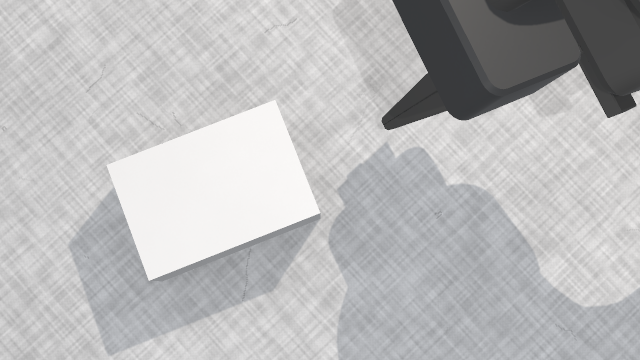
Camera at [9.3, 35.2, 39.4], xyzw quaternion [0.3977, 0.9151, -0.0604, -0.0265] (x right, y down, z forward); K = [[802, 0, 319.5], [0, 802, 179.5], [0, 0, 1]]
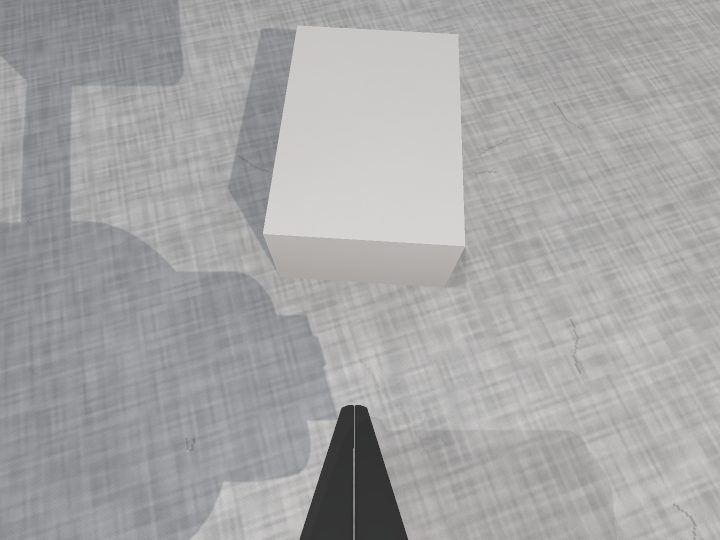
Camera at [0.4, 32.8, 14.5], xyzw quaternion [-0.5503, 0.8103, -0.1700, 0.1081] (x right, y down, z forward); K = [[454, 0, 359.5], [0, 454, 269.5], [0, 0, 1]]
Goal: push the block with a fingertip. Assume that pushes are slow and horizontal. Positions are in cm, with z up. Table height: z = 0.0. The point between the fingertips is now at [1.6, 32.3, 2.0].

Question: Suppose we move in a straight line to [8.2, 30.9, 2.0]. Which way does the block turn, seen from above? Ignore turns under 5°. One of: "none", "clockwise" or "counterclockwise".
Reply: clockwise

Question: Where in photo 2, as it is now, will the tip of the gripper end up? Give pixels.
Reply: [320, 194]

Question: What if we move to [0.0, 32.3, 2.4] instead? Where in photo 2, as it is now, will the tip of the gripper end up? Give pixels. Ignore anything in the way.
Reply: [377, 473]

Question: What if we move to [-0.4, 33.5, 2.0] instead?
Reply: [339, 508]
